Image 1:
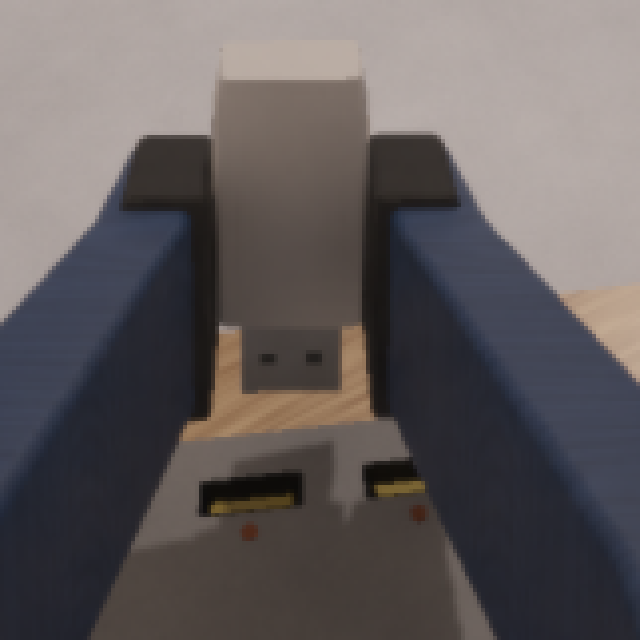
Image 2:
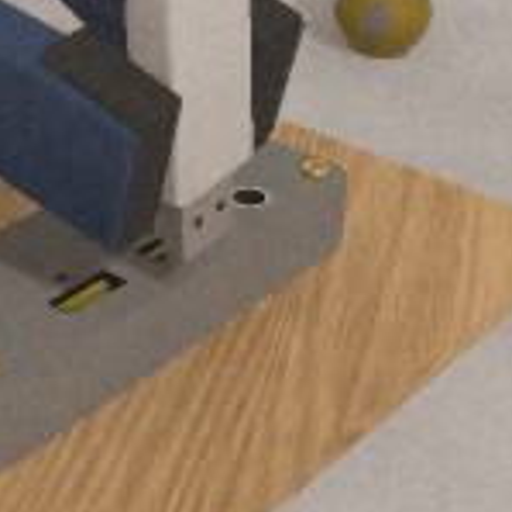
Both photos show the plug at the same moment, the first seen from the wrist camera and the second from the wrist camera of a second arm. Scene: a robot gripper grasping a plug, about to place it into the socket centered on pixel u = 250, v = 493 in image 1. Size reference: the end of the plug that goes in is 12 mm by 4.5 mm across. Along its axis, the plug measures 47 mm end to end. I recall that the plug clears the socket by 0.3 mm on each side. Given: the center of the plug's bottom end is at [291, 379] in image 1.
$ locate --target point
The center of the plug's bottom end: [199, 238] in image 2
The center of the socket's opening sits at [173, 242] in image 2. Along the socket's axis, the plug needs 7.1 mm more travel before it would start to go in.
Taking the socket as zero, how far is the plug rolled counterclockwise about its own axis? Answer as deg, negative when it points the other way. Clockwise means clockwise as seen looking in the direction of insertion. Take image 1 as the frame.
0.0
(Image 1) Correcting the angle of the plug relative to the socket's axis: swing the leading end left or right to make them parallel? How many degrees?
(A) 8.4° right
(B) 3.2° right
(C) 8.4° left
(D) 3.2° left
A
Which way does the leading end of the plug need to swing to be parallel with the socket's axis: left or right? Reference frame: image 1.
right
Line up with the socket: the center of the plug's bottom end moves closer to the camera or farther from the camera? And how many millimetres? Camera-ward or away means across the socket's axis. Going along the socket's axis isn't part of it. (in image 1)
9 mm closer
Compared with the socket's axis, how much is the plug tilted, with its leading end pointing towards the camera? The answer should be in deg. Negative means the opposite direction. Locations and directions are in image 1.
0.7
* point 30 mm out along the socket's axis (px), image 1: [207, 310]
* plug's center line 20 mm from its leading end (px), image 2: [194, 126]
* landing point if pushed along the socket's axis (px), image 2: [198, 279]
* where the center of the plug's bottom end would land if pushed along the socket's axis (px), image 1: [299, 419]
